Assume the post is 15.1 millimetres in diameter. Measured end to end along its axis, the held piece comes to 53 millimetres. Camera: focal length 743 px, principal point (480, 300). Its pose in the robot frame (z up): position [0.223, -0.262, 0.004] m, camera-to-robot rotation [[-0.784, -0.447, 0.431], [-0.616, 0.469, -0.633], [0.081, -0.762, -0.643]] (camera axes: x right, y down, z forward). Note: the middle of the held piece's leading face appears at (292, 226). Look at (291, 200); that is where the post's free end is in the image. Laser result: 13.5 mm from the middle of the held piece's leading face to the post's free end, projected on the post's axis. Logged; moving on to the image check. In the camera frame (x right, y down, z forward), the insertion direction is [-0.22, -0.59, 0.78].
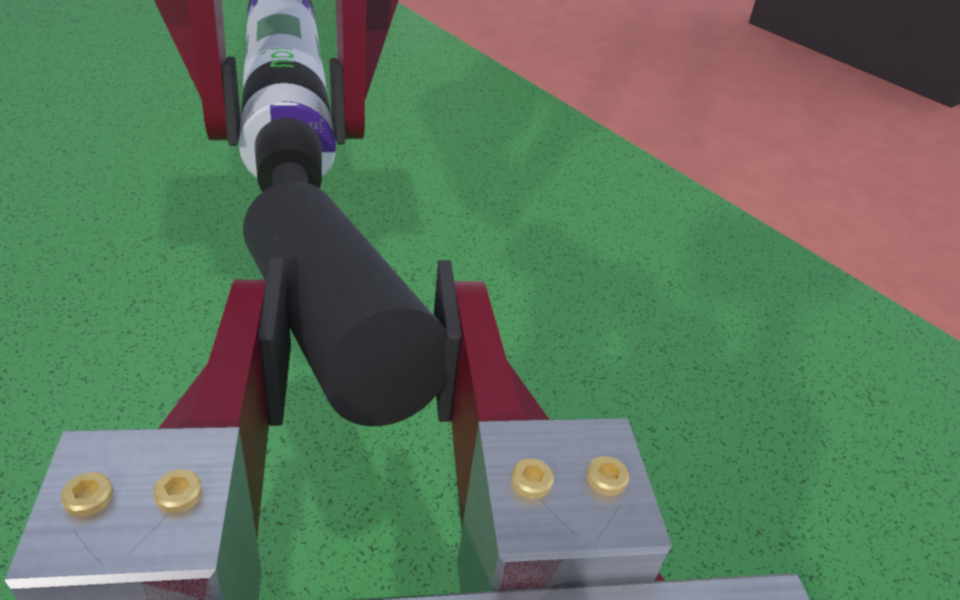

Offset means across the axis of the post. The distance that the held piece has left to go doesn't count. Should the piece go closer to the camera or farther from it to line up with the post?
Farther
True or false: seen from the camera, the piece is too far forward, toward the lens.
True
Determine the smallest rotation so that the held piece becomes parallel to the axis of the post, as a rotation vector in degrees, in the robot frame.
[-6, -6, -13]
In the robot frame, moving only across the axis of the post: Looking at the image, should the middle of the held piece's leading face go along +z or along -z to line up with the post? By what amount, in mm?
-z, 2 mm
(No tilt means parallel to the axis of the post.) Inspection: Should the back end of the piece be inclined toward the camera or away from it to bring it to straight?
The back end should be inclined 9.1° away from the camera.
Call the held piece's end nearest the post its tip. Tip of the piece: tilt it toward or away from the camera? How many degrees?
Toward, 9.1°
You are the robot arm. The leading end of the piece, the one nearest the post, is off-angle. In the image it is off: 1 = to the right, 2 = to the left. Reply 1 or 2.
2
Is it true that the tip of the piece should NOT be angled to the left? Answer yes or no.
yes
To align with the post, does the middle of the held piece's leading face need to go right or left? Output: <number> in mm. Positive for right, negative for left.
0
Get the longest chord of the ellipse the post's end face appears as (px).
23 px
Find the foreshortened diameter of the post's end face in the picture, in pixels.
19 px
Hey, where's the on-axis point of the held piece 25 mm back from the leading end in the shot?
(329, 281)
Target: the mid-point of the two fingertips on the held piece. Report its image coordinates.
(362, 302)
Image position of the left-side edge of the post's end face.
(279, 200)
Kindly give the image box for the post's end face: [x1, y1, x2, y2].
[279, 190, 302, 209]
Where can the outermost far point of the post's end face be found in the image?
(291, 209)
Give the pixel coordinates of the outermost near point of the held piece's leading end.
(287, 181)
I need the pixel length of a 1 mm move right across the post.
5.0
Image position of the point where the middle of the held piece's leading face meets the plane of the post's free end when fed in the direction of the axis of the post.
(290, 192)
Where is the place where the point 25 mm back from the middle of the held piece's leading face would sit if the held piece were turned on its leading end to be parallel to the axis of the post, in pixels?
(296, 305)
